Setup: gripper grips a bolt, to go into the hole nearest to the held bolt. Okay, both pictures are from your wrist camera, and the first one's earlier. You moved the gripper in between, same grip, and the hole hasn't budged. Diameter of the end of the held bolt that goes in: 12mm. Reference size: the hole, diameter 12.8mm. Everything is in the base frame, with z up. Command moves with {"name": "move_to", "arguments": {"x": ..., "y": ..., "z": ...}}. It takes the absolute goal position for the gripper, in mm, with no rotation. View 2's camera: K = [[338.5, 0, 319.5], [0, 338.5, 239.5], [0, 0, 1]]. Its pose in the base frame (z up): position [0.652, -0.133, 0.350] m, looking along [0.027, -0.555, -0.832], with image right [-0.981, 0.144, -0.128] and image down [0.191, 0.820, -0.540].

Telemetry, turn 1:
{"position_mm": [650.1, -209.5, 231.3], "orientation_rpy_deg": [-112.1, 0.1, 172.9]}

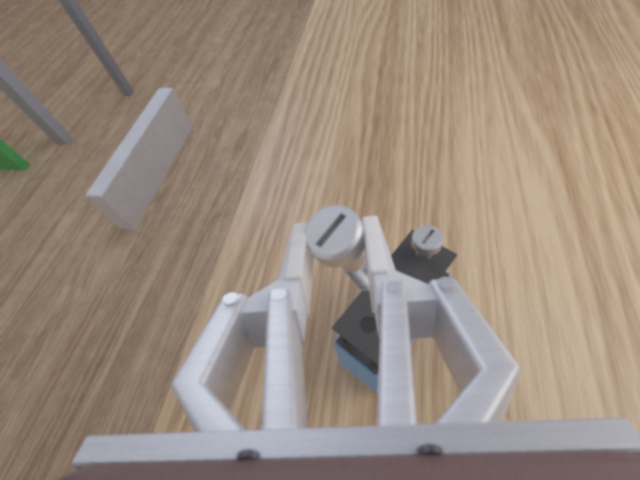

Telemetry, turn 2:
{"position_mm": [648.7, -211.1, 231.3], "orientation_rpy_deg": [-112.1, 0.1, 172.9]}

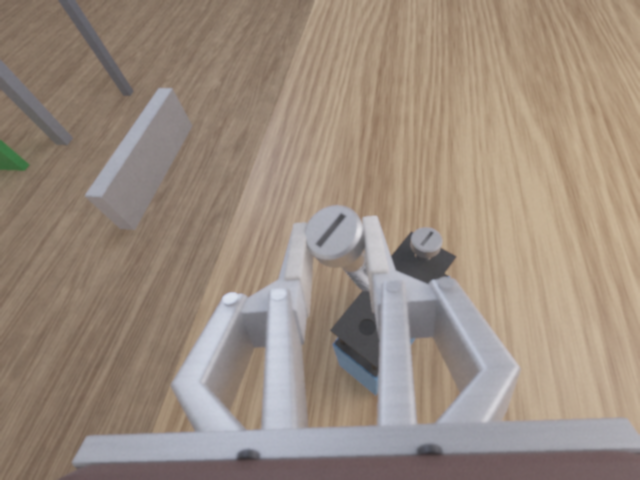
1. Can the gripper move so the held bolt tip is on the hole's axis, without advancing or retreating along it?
{"name": "move_to", "arguments": {"x": 648.6, "y": -215.7, "z": 231.3}}

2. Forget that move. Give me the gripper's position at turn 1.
[650.1, -209.5, 231.3]

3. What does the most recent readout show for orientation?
[-112.1, 0.1, 172.9]

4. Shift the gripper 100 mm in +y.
{"name": "move_to", "arguments": {"x": 648.7, "y": -111.1, "z": 231.3}}
